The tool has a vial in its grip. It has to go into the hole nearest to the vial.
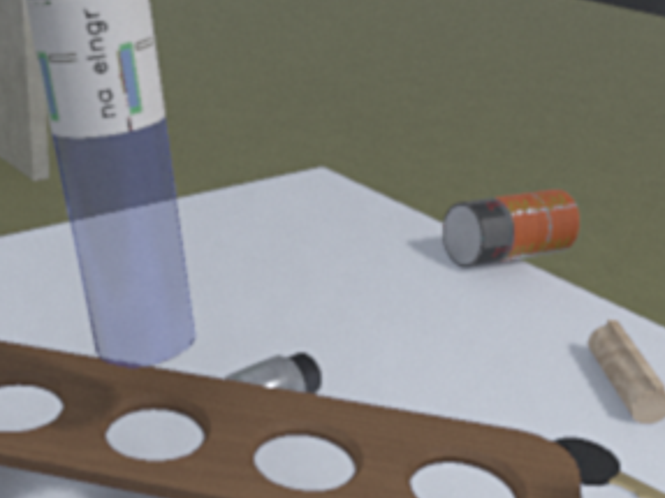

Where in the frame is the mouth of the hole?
[155, 425]

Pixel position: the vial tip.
[146, 345]

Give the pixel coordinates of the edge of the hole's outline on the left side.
[105, 424]

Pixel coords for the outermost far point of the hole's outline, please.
[155, 397]

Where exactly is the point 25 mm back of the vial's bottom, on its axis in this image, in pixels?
[130, 255]

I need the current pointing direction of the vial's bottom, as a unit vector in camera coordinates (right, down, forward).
[0.12, 0.88, 0.47]

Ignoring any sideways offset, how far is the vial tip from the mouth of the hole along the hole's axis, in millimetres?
27 mm

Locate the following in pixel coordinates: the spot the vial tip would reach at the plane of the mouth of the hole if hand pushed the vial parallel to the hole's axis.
[145, 429]

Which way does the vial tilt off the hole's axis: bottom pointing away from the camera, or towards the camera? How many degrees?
5 degrees towards

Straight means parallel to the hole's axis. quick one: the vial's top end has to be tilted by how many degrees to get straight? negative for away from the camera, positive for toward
+5°

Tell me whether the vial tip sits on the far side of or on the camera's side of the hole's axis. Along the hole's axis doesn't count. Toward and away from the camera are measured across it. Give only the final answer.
camera's side

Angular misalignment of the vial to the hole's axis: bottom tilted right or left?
right

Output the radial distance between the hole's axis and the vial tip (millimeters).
3
